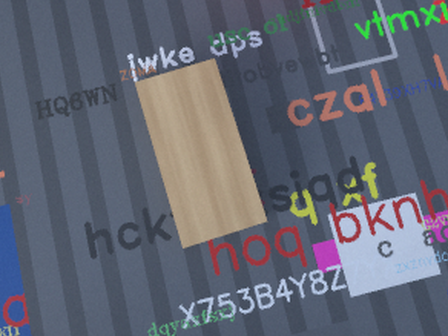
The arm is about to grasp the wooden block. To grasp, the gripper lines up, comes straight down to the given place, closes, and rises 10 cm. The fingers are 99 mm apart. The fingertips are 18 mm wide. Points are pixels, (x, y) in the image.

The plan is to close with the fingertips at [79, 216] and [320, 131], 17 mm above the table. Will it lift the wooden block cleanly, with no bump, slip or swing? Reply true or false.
true
